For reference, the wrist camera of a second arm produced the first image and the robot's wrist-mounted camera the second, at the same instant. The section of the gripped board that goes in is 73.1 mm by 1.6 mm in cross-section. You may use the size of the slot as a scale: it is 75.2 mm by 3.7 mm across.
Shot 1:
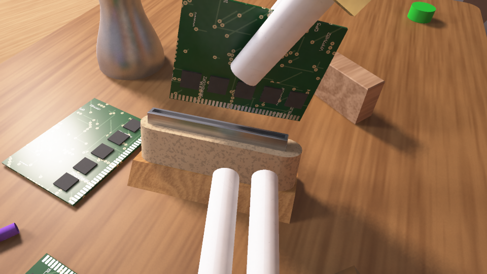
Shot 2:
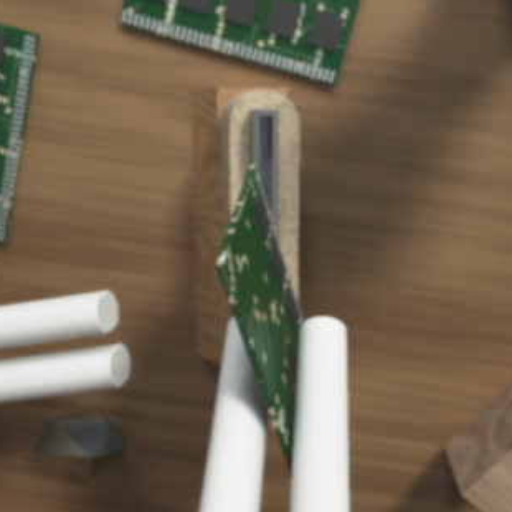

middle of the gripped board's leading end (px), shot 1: [236, 109]
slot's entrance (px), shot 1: [217, 122]
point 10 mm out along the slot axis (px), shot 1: [218, 106]
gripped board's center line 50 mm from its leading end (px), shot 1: [263, 28]
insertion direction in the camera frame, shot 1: [-0.11, 0.86, 0.49]
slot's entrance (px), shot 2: [265, 247]
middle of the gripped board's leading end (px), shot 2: [289, 283]
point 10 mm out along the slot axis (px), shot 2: [272, 255]
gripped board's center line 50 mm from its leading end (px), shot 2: [278, 393]
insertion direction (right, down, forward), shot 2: [-0.20, -0.25, 0.95]
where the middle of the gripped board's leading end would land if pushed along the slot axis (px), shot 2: [283, 276]
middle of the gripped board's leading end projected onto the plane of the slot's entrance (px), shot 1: [235, 122]
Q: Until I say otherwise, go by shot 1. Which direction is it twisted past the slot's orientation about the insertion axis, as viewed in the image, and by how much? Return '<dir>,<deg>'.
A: counterclockwise,17
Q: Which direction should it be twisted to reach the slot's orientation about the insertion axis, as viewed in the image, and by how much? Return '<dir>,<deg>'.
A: clockwise,17
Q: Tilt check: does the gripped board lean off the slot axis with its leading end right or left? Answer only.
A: left
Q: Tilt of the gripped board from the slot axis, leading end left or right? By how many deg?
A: left, 9°
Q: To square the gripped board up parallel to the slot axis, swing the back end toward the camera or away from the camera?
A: away
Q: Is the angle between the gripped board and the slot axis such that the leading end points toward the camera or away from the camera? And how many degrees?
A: away, 17°
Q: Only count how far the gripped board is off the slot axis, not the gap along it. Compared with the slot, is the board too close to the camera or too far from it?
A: Too far
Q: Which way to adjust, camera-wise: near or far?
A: Near.
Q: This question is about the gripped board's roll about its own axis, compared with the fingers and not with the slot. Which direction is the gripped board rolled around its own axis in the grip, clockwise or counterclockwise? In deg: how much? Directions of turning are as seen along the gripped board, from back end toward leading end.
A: counterclockwise, 17°
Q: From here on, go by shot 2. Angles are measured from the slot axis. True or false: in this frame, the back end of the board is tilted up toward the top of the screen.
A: False
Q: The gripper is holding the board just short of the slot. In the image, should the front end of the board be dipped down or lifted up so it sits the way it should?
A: down
